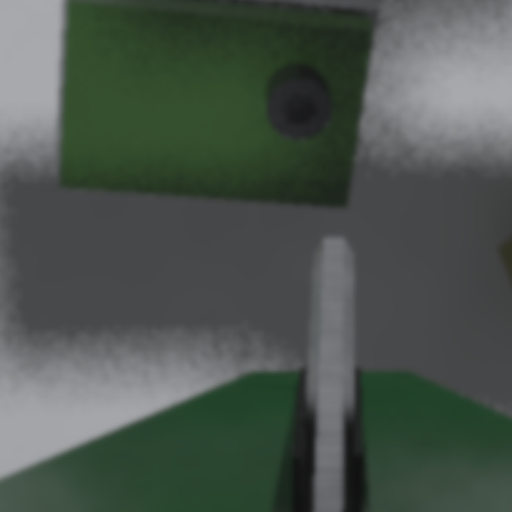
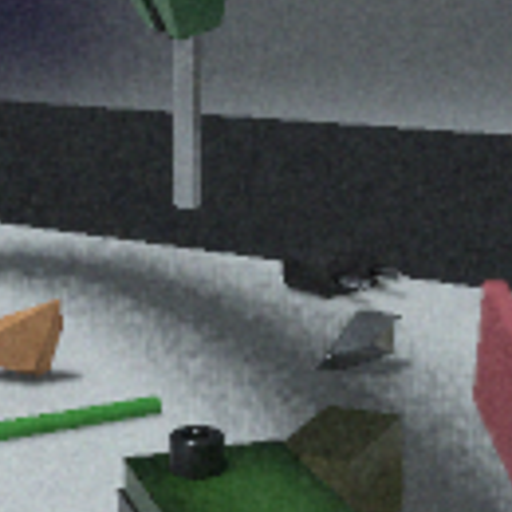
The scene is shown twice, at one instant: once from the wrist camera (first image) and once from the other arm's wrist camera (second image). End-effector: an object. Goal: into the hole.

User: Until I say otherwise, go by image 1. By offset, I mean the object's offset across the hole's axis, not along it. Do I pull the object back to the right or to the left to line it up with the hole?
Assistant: left
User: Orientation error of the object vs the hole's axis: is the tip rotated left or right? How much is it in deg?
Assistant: 6° right
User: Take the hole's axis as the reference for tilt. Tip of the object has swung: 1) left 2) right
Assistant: 2
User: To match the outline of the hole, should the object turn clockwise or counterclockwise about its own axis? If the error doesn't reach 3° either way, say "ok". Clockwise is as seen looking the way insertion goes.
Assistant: Clockwise
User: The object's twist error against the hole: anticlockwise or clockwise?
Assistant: The twist error is anticlockwise.
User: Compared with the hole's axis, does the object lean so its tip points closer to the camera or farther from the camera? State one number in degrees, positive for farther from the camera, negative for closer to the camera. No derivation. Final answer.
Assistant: 1
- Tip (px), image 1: [333, 252]
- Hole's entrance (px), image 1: [299, 111]
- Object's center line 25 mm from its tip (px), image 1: [331, 353]
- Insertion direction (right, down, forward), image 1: [-0.13, -0.46, 0.88]
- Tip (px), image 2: [187, 206]
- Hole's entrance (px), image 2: [196, 433]
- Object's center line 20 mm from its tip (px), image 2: [187, 110]
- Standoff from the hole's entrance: 47 mm
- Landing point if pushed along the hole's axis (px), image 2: [195, 431]
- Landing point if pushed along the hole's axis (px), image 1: [307, 113]
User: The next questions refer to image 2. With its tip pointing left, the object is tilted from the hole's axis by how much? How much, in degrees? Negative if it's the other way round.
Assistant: 2
